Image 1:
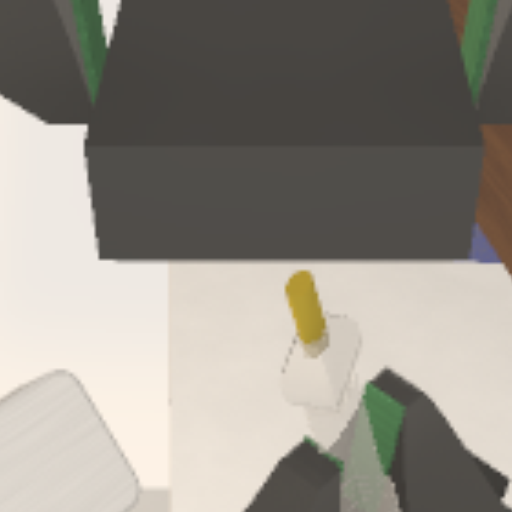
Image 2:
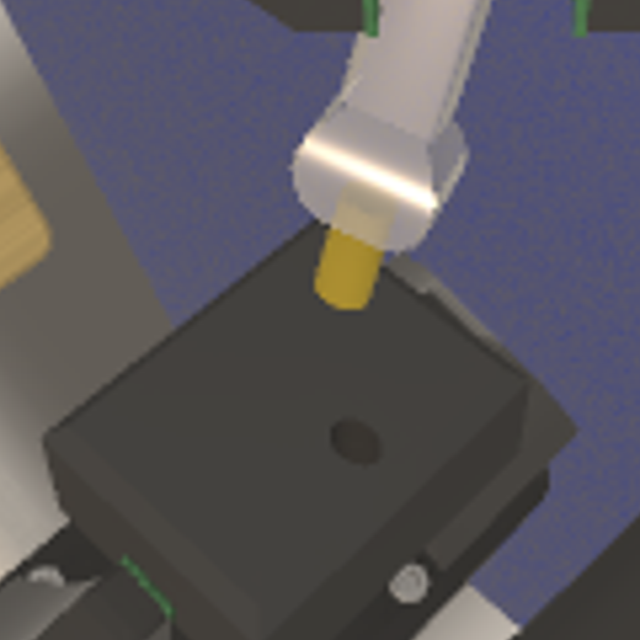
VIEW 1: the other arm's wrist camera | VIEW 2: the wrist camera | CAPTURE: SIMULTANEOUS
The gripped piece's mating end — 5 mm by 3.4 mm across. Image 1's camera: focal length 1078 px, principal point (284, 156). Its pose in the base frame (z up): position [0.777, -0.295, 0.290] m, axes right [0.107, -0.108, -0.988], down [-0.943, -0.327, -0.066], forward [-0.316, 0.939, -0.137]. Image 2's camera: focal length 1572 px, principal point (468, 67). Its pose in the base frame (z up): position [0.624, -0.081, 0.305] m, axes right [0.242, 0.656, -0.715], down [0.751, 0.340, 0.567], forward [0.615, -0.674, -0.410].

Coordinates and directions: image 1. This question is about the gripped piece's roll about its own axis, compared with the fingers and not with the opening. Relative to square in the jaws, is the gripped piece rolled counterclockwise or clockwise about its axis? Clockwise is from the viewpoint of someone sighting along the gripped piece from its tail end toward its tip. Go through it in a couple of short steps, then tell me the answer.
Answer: Across its tip, its midline runs from (286, 282) to (311, 285)
Square in the fingers, that would run from (288, 279) to (309, 288)
So it's rolled about 20° clockwise
Final answer: Clockwise
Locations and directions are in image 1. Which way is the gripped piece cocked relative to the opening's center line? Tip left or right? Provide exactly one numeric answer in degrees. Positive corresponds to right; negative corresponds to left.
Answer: -12
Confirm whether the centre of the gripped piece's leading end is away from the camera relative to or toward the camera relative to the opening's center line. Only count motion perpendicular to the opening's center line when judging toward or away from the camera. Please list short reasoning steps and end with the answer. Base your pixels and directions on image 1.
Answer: Image 1: tip at (298, 284), opening at (290, 142)
Image 2: tip at (341, 293), opening at (356, 441)
Let g be the gap along the axis, d the offset away from image 1's camera, and s the offset to the right in image 1
s ≈ 1.1 mm
In image 1 it looks 17.9 mm out along the axis: 0.81 g - 0.58 d = 17.9
In image 2 it looks -1.5 mm across the axis (right is positive): 0.74 d + 0.68 s = -1.5
Solving: g = 19.9 mm, d = -3.0 mm
Final answer: Toward
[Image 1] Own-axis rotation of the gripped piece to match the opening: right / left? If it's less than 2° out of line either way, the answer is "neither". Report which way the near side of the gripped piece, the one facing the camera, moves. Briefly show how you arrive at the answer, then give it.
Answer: Across its tip, its midline runs from (286, 282) to (311, 285)
Matched to the opening, that would run from (285, 286) to (311, 282)
So it's rolled about 20° left
Final answer: Right
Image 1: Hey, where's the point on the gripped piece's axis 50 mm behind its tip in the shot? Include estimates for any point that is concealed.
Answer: (362, 498)
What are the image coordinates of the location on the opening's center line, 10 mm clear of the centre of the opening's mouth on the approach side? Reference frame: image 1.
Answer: (290, 208)
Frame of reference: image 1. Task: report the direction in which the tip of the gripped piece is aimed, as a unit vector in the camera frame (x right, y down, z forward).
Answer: [-0.21, -0.74, -0.64]
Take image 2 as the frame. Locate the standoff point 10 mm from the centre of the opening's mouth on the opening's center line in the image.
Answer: (357, 384)
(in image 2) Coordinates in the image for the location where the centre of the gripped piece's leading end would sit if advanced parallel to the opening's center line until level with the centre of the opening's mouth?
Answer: (340, 414)
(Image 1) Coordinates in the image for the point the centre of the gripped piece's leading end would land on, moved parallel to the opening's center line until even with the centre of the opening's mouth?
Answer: (300, 158)
